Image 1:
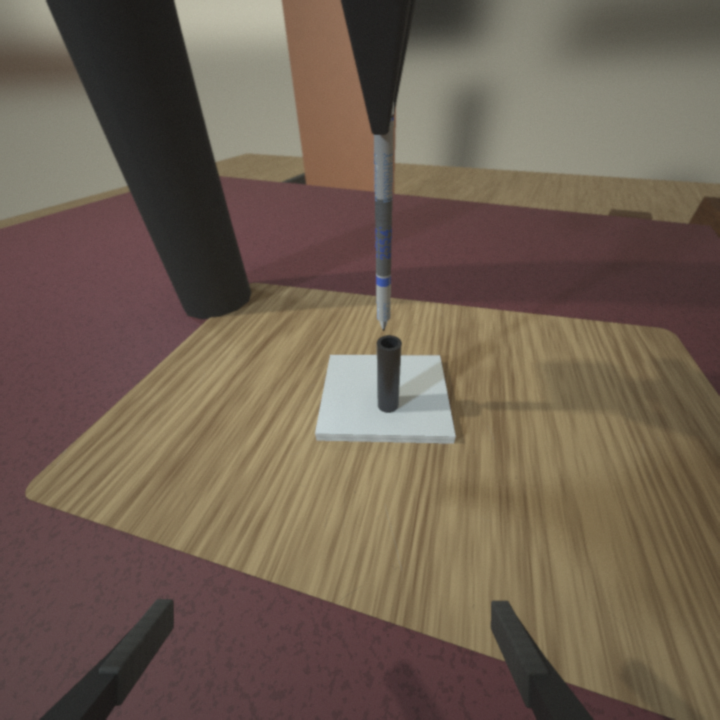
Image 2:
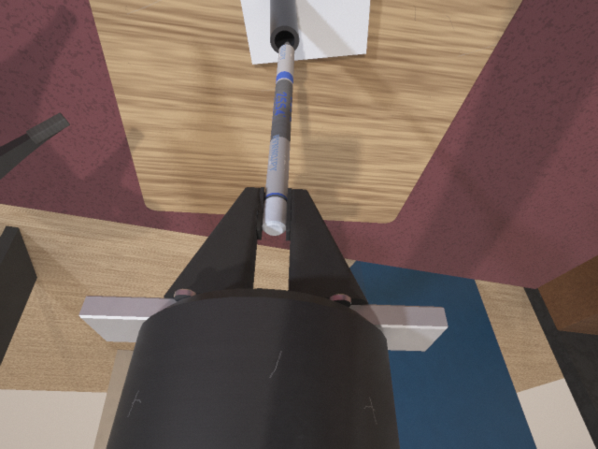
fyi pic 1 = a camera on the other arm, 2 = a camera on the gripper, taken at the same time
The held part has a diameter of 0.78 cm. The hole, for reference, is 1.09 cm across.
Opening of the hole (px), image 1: (389, 342)
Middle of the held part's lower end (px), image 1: (383, 330)
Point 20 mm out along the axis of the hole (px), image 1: (389, 315)
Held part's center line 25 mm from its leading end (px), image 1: (383, 296)
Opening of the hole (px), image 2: (284, 40)
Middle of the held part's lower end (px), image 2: (287, 41)
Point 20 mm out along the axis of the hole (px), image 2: (285, 61)
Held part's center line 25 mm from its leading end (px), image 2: (285, 68)
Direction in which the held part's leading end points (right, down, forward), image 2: [0.02, -0.80, 0.60]
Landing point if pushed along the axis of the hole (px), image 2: (287, 33)
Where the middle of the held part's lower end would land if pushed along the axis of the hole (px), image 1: (383, 341)
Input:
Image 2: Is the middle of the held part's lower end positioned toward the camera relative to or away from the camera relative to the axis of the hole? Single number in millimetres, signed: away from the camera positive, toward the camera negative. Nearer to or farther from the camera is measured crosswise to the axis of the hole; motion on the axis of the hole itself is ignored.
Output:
-3.5
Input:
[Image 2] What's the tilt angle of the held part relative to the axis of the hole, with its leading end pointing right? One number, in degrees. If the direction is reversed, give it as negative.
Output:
4
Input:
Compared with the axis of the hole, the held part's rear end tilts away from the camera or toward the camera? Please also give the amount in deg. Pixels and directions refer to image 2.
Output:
0 degrees
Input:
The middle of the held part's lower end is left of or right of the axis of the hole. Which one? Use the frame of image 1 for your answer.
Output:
Left
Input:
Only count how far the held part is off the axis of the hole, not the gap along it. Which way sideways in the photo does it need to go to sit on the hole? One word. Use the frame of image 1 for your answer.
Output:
right
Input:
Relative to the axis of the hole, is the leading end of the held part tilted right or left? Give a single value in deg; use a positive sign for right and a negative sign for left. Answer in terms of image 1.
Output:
0
